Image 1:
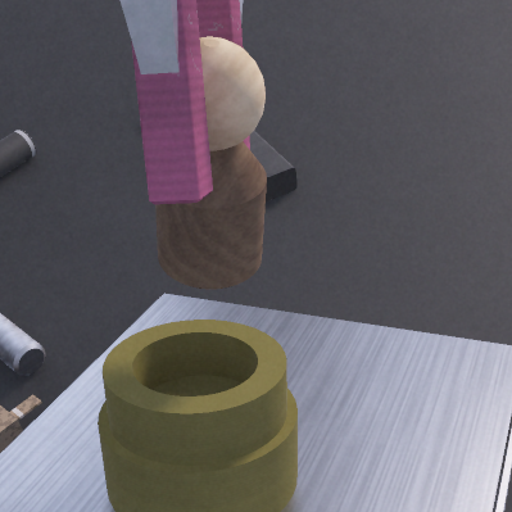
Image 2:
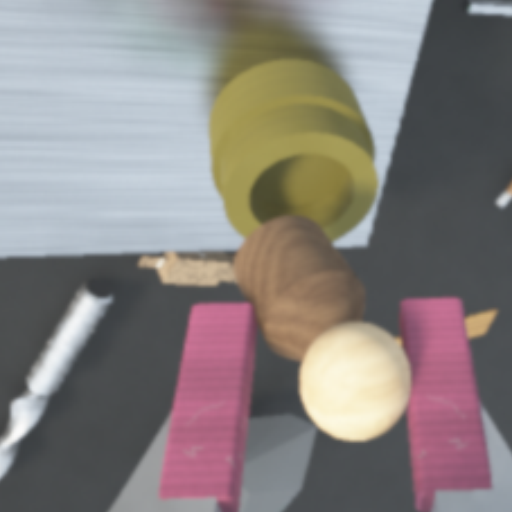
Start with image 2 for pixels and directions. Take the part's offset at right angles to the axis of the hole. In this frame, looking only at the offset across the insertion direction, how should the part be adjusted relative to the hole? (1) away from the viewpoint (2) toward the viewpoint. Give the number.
1
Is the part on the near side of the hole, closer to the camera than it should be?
Yes
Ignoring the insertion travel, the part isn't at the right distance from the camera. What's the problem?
It's too close to the camera.
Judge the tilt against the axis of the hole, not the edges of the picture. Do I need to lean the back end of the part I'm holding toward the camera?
No.
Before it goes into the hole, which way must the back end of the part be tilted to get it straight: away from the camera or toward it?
The back end must be tilted 5° away from the camera.
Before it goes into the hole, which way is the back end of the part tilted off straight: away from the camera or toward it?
The back end is tilted 5° toward the camera.
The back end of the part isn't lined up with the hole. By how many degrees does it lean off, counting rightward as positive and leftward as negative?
+15°
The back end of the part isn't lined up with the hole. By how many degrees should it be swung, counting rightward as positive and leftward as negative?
-15°
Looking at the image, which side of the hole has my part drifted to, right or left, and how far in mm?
Left, 6.8 mm
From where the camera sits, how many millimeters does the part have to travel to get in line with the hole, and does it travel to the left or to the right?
6.8 mm, to the right
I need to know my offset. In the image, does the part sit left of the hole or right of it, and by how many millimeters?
Left of it, 6.8 mm
